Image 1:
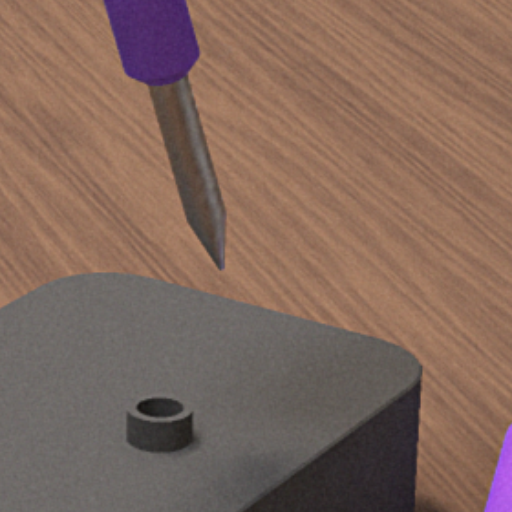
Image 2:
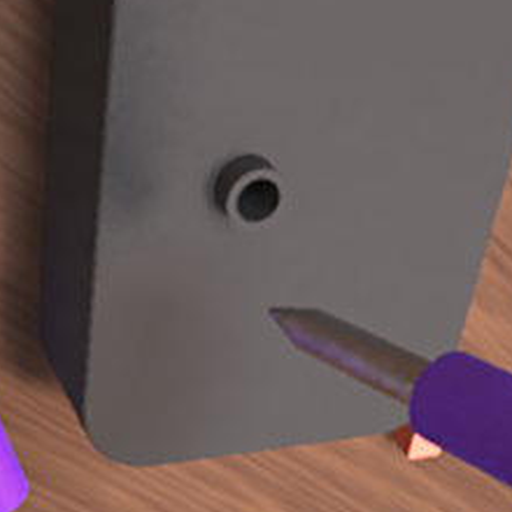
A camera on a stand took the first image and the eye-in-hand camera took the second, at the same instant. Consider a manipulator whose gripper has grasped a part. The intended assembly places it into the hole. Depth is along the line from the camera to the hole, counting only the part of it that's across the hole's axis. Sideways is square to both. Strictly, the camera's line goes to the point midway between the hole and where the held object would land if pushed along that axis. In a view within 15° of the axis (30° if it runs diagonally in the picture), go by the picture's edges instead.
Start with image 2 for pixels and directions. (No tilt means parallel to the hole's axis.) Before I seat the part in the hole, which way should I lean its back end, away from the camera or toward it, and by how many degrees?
Away from the camera, by 2 degrees.
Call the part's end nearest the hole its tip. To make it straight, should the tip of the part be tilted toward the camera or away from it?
The tip should be tilted 2° toward the camera.
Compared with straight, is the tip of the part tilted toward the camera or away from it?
The tip is tilted 2° away from the camera.
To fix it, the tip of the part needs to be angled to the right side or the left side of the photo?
It needs to be angled to the right side.
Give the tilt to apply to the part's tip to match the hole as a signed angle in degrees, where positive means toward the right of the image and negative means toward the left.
+16°
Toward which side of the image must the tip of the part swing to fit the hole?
Right
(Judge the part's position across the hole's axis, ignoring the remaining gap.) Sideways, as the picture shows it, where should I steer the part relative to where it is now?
Further right
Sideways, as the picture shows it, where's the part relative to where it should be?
Too far left
